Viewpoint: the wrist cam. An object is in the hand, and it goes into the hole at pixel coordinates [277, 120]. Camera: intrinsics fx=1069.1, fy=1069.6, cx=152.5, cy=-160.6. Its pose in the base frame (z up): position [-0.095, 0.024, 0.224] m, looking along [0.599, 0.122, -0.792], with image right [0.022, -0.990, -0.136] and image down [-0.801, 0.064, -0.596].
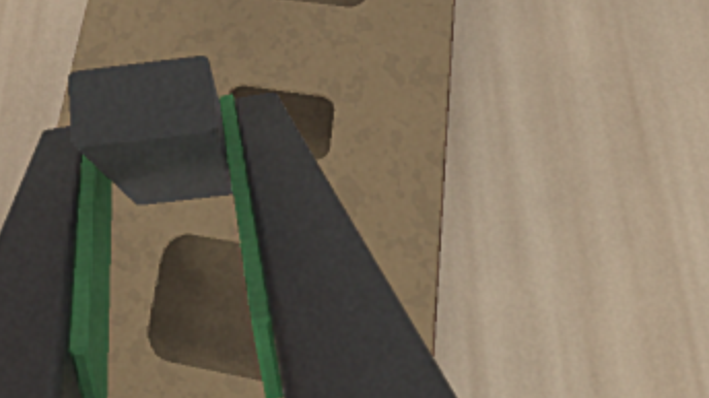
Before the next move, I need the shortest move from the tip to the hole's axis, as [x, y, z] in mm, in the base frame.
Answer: [17.2, -14.9, 1.6]
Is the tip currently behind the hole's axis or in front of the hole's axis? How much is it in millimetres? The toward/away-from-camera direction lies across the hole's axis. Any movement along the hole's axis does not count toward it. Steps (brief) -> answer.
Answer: Tip at [182, 172], hole at [277, 120]
Gap along the axis ≈ 29.1 mm
Pushed straight in, it lands at [202, 214]
Its miss has a component of 67.1 px toward the viewer
Scale that way ≈ 5.29 px/mm
Offset = 67.1 / 5.29 = 12.7 mm
So: In front, 12.7 mm
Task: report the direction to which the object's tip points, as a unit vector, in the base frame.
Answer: [0.20, 0.03, -0.98]
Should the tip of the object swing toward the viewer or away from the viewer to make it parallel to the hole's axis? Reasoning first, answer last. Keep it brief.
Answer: Tip at [182, 172]
50 mm back along its center line: [148, 114]
If it were straight, that would be at [130, 65]
The difference has a component of 50.7 px toward the viewer
At about 7.71 px/mm, that's 50.7 / 7.71 = 6.6 mm
Its back end leans asin(6.6 / 50) = 8° that way, so its tip points away from the viewer
So: Toward
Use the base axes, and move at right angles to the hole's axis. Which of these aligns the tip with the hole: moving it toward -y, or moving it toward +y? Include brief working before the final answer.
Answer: Move to the right ≈ 19.0 mm, along [0.26, -0.96, 0.04]
Move away from the viewer ≈ 12.7 mm, along [0.96, 0.27, 0.07]
y: 19.0 × -0.96 + 12.7 × 0.27 = -14.8 mm
So: -y
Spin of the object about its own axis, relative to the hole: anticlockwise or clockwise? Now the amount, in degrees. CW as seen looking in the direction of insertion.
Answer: Anticlockwise, 16°
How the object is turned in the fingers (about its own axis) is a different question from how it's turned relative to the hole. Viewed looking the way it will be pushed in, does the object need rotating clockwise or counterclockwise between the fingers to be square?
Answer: counterclockwise
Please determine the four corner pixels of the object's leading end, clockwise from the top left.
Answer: [129, 150], [229, 139], [236, 194], [134, 206]
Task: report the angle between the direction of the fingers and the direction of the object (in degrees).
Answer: 45°
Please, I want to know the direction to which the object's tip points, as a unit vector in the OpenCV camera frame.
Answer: [0.11, 0.42, 0.90]
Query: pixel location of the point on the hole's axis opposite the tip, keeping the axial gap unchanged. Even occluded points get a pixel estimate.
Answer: [268, 67]
